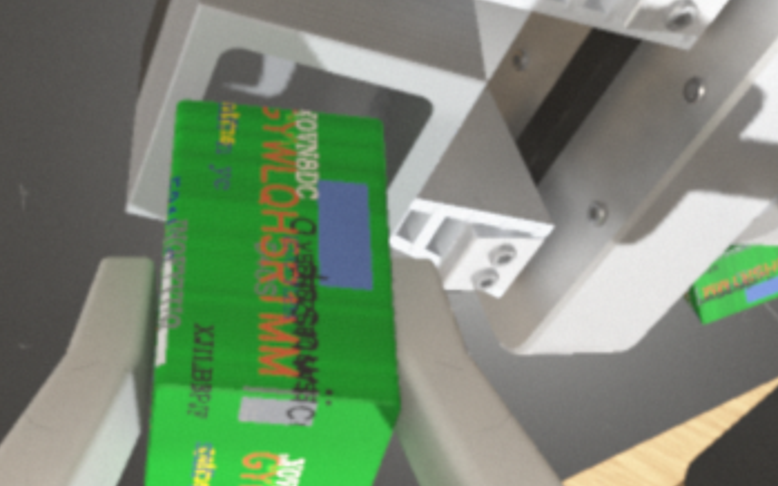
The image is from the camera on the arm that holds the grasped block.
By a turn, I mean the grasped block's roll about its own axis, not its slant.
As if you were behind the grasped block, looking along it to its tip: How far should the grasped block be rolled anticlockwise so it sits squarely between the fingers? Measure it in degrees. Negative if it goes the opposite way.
+7.2
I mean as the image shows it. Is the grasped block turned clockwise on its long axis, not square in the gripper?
Yes
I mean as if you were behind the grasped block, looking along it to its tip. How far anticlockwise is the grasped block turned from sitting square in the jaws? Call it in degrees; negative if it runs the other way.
-7.2
